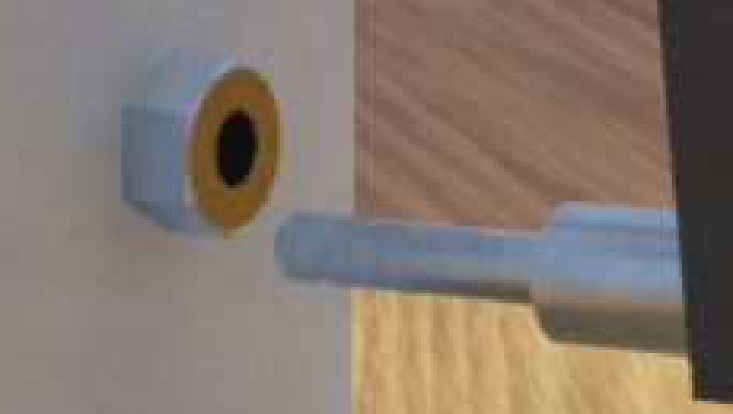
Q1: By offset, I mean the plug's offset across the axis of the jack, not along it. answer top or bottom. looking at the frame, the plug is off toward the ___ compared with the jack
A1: bottom
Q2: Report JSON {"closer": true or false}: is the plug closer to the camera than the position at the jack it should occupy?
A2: {"closer": true}
